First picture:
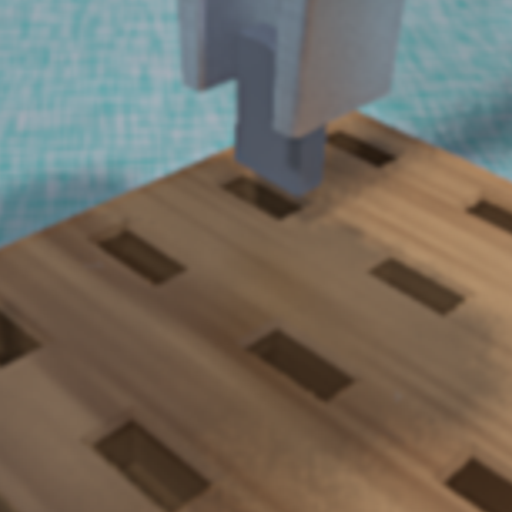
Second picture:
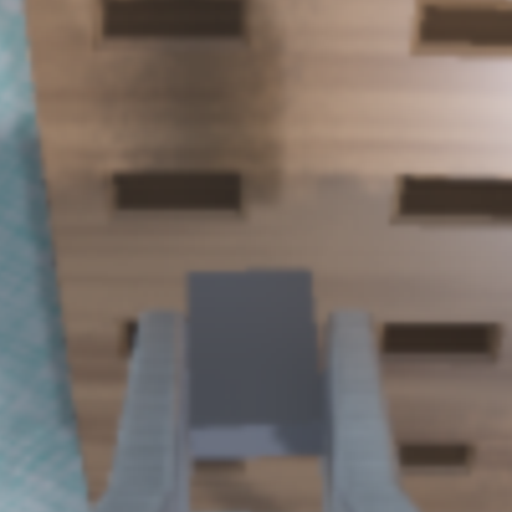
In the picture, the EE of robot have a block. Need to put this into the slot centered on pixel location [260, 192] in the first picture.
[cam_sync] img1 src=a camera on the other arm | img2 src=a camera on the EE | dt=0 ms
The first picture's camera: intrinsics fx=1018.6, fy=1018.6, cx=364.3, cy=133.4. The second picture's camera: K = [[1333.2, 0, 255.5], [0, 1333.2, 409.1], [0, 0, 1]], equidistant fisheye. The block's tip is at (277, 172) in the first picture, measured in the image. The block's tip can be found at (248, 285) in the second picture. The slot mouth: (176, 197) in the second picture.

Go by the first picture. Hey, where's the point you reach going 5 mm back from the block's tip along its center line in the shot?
(278, 147)
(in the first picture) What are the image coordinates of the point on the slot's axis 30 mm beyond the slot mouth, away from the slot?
(264, 43)
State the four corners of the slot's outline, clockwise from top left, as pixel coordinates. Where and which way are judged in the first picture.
(217, 181), (244, 169), (304, 203), (278, 216)
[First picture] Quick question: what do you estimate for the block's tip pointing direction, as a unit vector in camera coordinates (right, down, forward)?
[-0.10, 0.86, 0.51]
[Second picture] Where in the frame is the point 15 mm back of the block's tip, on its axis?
(254, 376)
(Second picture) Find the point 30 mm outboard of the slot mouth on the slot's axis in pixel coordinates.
(166, 373)
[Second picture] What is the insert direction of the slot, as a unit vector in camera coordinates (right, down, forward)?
[0.00, -0.77, 0.63]
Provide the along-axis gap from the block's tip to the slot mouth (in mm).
10.6
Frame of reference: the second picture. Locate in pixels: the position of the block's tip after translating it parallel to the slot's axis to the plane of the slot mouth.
(249, 228)
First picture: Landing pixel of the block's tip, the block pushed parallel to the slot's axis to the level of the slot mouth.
(275, 223)
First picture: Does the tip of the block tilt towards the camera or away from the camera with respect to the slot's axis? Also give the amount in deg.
2 degrees away
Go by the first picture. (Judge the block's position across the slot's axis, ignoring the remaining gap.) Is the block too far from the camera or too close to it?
Too close to the camera, by 10.4 mm.
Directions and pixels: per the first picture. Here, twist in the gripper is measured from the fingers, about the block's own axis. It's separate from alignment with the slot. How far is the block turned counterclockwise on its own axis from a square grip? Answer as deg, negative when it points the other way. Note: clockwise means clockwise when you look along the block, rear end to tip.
0
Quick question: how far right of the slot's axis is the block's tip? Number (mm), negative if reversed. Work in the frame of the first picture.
2.8
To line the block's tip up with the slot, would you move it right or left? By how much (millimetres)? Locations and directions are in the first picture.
2.8 mm left
